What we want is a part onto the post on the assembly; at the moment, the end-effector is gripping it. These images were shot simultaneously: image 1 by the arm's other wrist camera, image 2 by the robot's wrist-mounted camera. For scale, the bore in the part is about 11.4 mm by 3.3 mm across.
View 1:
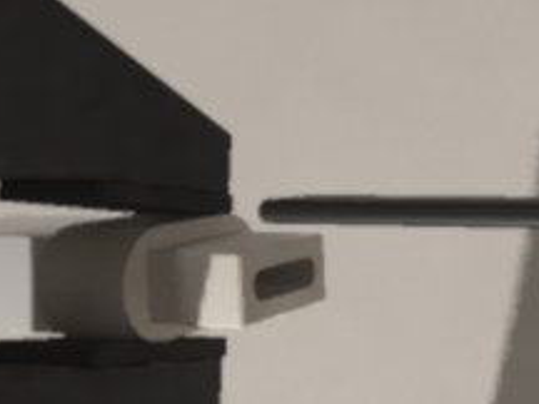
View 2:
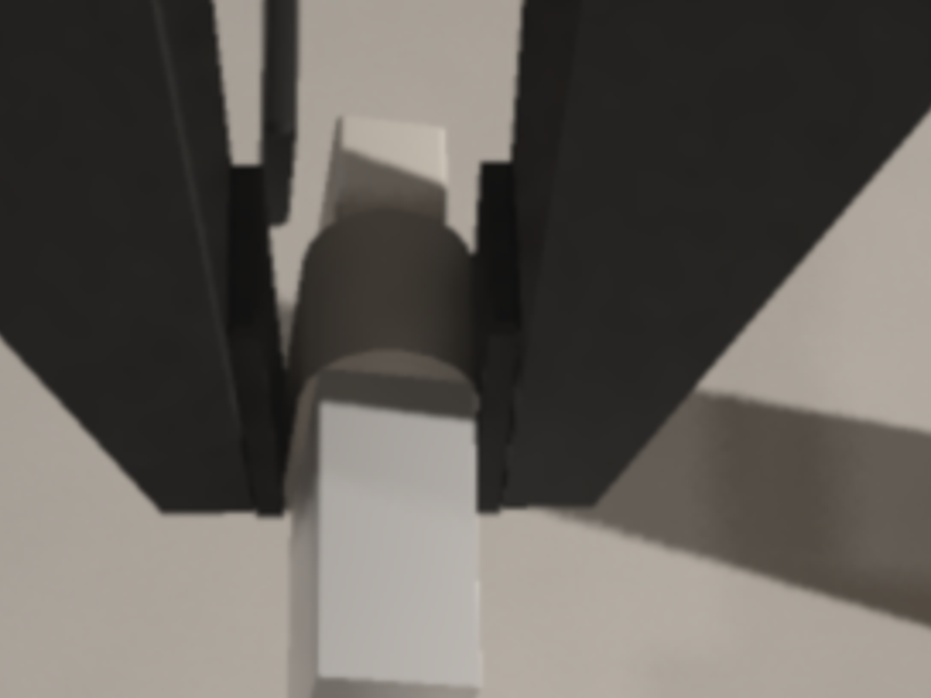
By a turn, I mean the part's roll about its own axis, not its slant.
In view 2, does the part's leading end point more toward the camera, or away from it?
Away
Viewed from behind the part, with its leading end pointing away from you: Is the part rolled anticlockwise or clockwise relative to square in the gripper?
Clockwise
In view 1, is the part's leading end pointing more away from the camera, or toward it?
Toward
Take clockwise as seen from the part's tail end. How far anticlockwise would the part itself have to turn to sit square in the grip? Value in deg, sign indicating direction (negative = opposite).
9
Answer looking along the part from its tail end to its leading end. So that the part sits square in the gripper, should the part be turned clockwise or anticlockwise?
Anticlockwise
